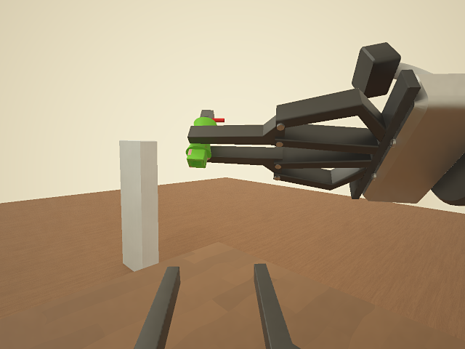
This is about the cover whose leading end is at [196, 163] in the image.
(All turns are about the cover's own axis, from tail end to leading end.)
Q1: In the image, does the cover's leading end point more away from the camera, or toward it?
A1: Toward
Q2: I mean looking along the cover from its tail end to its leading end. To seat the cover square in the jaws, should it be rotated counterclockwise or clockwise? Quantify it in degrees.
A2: Clockwise, 2°
